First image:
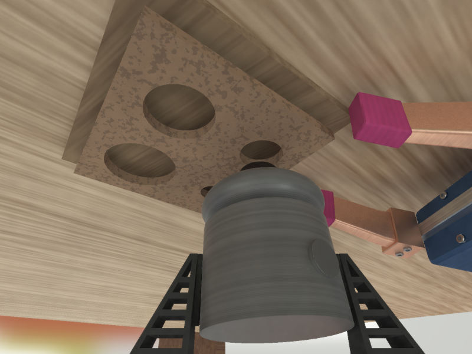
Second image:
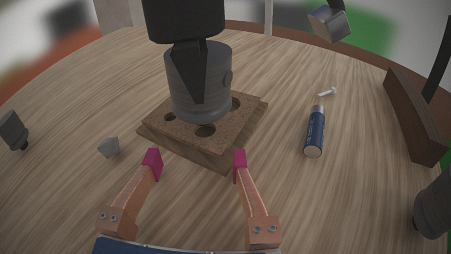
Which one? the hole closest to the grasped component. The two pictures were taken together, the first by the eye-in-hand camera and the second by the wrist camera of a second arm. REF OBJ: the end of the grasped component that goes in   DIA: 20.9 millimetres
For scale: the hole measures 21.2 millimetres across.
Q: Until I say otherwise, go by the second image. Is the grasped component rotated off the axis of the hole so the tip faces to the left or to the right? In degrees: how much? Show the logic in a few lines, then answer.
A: Tip at (202, 118)
10 mm back along its center line: (202, 110)
If it were straight, that would be at (201, 110)
The difference has a component of 0.7 px to the right
At about 1.15 px/mm, that's 0.7 / 1.15 = 0.6 mm
Its tail end leans asin(0.6 / 10) = 3° that way, so its tip points to the left
Answer: 3° left

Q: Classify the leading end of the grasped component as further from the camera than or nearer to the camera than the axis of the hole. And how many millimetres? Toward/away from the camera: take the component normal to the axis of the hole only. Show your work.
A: The second image: tip at (202, 118), hole at (204, 129)
The first image: tip at (258, 174), hole at (261, 154)
Let g be the gap along the axis, d the offset away from the second image's camera, and s the offset to the right in the second image
s ≈ -0.1 mm
In the second image it looks 9.7 mm out along the axis: 0.72 g + 0.69 d = 9.7
In the first image it looks -1.8 mm across the axis (right is positive): -1.0 d + 0.05 s = -1.8
Solving: g = 11.8 mm, d = 1.8 mm
Answer: 1.8 mm further
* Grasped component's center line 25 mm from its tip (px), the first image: (263, 221)
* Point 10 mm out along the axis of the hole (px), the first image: (262, 171)
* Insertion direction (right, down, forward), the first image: [0.00, -0.82, 0.57]
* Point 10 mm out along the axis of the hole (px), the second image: (203, 121)
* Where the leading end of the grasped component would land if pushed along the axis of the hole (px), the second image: (204, 128)
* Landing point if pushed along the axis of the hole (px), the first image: (257, 155)

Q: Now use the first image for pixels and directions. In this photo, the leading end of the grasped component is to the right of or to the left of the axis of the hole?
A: Left
